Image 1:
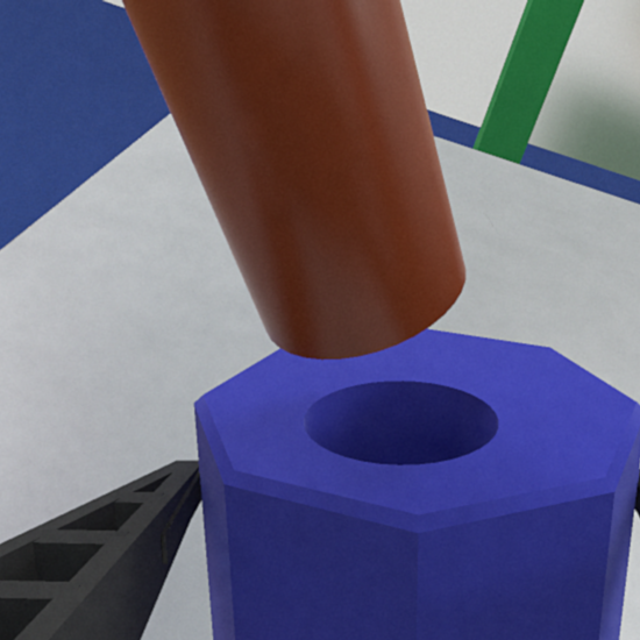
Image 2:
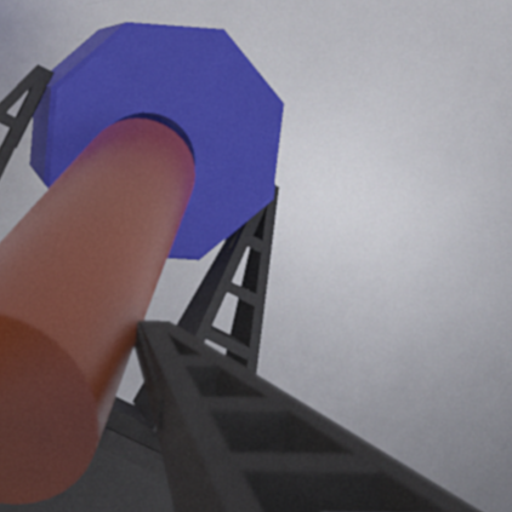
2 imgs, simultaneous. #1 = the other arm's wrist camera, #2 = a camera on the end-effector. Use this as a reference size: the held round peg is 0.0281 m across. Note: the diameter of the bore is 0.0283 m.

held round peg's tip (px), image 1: [363, 291]
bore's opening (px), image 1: [401, 418]
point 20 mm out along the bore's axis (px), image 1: [402, 286]
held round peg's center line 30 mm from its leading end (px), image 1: [292, 79]
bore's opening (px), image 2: [144, 163]
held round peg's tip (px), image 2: [138, 173]
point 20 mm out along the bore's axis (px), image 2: [161, 172]
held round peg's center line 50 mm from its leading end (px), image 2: [97, 239]
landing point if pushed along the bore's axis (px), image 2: [122, 164]
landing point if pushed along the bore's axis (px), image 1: [364, 426]
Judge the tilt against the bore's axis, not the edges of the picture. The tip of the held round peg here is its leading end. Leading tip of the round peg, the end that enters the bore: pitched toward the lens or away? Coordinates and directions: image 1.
Away
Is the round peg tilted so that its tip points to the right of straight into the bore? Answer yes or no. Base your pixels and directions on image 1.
yes
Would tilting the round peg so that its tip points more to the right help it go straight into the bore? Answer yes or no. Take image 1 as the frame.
no
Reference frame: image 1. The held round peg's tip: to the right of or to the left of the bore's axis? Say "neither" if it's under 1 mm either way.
left
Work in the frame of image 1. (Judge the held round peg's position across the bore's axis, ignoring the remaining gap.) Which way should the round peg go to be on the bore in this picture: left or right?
right
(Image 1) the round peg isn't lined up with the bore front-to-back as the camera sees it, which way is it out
forward, toward the camera
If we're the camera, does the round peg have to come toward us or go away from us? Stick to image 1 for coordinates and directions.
away from us
